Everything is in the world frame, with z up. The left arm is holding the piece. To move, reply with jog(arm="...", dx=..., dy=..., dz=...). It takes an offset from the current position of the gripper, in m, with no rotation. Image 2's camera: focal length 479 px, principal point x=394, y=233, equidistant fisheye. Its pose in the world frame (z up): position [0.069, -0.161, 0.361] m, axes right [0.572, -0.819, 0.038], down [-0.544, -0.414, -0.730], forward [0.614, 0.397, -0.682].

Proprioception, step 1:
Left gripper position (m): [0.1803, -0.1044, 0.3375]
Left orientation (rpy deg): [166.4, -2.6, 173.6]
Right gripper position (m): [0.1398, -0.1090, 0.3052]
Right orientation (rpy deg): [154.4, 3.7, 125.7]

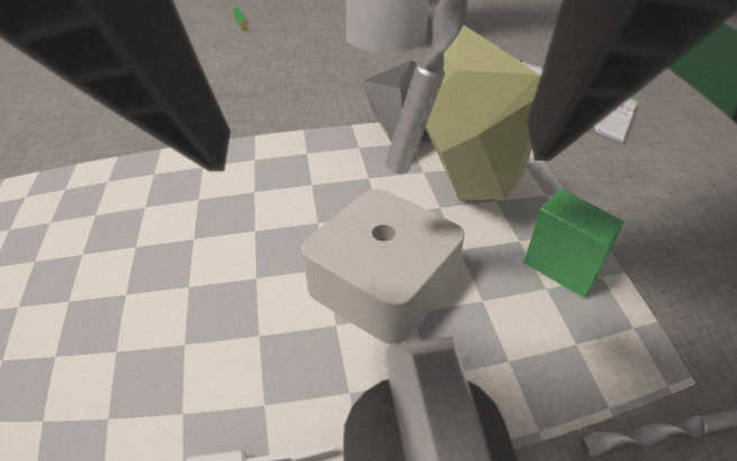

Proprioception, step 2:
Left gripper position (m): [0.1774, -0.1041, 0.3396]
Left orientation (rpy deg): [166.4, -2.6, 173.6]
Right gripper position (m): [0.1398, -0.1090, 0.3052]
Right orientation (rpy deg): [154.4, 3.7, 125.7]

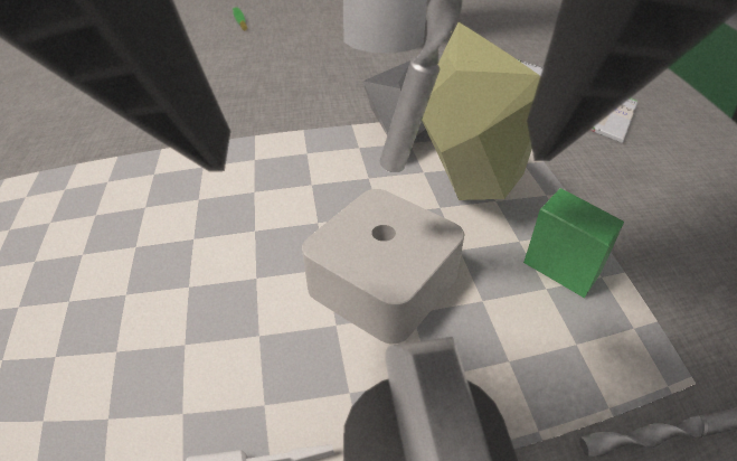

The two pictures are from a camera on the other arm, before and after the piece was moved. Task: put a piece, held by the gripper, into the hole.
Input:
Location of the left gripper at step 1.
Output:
[0.1803, -0.1044, 0.3375]
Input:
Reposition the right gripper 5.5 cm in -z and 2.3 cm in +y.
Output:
jog(arm="right", dx=0.0000, dy=0.0230, dz=-0.0550)
